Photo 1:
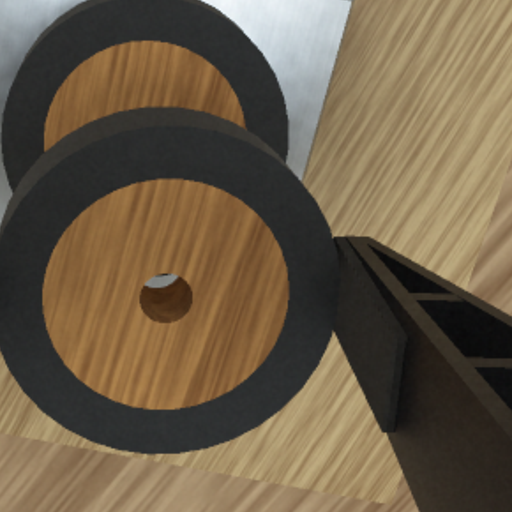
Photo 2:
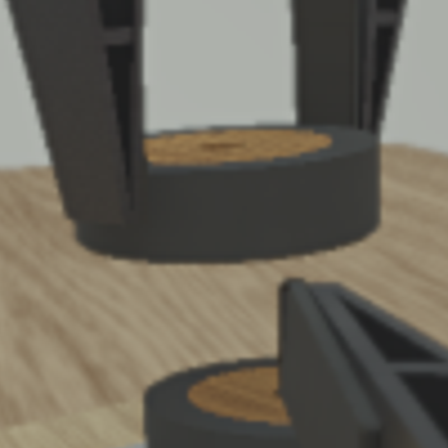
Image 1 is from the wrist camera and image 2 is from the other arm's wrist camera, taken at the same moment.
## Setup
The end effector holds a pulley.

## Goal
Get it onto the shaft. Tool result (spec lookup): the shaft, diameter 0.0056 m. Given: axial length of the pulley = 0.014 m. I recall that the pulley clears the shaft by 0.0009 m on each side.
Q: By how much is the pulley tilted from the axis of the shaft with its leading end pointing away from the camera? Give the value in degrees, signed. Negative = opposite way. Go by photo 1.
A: 0
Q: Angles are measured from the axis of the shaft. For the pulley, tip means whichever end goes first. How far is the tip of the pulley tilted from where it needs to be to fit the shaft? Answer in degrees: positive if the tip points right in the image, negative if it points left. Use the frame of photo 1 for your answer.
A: -2°
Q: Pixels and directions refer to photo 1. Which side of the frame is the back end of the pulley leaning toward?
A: Right
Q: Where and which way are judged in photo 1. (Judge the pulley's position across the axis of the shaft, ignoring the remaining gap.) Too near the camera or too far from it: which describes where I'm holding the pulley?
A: Too far from it.
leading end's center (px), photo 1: [157, 264]
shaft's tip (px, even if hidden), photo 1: [149, 171]
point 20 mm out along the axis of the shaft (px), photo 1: [155, 210]
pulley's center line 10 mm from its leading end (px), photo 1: [163, 288]
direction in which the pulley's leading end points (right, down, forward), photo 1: [-0.04, -0.32, 0.95]
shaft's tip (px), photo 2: [295, 278]
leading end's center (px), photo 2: [225, 232]
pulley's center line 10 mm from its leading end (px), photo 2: [222, 170]
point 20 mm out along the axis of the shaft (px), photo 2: [292, 149]
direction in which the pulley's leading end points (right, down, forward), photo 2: [0.07, 0.97, 0.23]
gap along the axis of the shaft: 6.5 mm
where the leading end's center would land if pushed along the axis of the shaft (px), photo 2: [226, 272]
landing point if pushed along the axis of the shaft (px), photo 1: [155, 250]
